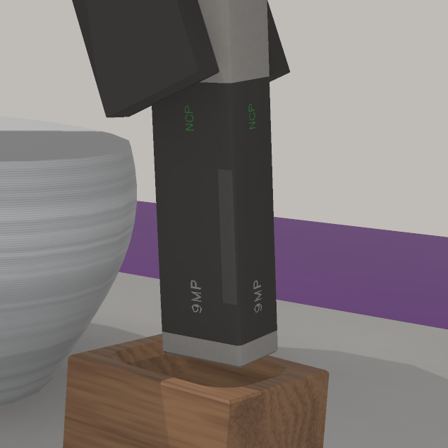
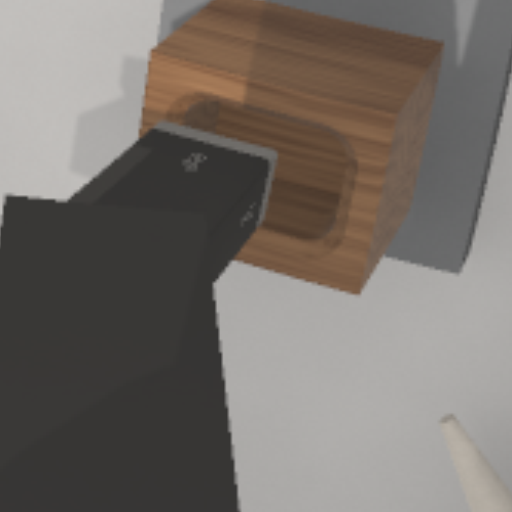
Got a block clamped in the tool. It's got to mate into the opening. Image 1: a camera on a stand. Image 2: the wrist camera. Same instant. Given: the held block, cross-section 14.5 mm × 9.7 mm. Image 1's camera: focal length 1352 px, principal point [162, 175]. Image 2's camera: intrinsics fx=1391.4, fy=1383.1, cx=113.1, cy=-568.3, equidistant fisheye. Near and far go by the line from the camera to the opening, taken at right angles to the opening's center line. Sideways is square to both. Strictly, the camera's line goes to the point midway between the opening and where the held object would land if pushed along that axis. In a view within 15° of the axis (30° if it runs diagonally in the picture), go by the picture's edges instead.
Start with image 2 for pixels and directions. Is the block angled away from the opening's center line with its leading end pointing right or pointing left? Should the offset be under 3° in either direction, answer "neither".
neither
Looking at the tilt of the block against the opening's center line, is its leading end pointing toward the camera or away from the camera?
Away
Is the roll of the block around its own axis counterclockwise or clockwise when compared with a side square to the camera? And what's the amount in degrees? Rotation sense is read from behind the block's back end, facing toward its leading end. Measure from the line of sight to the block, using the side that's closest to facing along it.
Counterclockwise, 28.0°
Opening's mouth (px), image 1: [199, 362]
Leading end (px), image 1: [220, 351]
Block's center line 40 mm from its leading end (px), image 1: [209, 79]
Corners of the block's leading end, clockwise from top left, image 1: [160, 352], [201, 336], [279, 351], [240, 368]
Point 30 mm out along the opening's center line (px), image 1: [213, 163]
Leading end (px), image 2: [211, 171]
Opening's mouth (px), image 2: [253, 177]
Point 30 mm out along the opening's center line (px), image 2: [143, 300]
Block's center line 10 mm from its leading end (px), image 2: [182, 201]
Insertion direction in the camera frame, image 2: [0.44, 0.05, 0.90]
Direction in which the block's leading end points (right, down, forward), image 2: [0.37, 0.15, 0.92]
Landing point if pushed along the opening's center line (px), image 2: [220, 161]
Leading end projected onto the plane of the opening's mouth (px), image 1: [218, 369]
